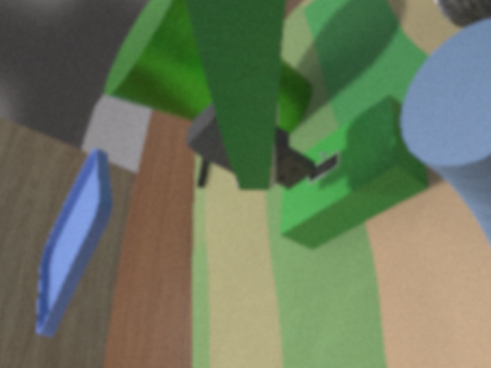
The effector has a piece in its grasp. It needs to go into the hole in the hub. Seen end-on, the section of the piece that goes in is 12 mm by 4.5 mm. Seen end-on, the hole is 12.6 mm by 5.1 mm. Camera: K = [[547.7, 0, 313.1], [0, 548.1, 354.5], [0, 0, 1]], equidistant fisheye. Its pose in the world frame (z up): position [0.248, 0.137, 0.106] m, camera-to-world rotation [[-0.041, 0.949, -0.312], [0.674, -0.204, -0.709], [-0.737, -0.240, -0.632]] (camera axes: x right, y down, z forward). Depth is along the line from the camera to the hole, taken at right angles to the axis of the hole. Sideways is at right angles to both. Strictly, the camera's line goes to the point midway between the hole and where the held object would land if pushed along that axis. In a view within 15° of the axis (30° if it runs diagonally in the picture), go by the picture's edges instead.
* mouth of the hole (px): [323, 167]
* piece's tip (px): [302, 176]
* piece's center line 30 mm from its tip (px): [219, 131]
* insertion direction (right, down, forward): [0.74, 0.24, 0.63]
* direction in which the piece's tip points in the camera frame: [0.74, 0.24, 0.63]
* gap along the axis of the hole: 7.8 mm
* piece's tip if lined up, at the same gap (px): [304, 156]
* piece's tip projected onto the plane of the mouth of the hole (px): [321, 186]
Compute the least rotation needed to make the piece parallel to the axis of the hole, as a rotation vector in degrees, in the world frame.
[0, 0, 0]
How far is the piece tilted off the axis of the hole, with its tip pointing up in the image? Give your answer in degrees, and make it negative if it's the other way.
0
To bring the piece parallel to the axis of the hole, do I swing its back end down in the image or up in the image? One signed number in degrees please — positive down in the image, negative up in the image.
0
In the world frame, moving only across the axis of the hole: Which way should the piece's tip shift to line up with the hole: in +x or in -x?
-x
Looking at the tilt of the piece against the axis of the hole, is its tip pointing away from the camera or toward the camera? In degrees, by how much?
0 deg
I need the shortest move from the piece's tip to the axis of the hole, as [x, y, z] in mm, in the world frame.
[-7.3, 0.5, 0.0]
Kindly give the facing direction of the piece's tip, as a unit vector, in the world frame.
[0.00, 0.00, -1.00]
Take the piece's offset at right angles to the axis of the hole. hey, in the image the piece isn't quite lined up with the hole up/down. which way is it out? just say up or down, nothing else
down
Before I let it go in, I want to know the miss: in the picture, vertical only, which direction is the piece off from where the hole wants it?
Down
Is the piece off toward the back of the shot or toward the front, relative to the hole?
Toward the front
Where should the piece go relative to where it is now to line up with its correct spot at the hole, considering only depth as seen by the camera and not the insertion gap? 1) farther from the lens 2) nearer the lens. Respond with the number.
1
